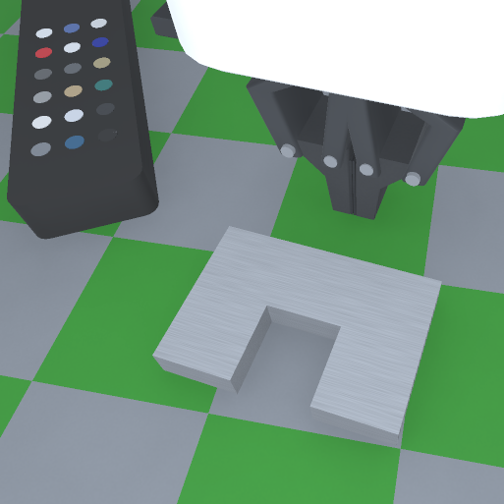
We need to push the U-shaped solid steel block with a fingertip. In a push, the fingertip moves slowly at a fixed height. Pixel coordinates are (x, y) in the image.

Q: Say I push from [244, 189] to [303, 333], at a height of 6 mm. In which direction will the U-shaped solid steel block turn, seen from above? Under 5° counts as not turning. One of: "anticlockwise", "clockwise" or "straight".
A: anticlockwise
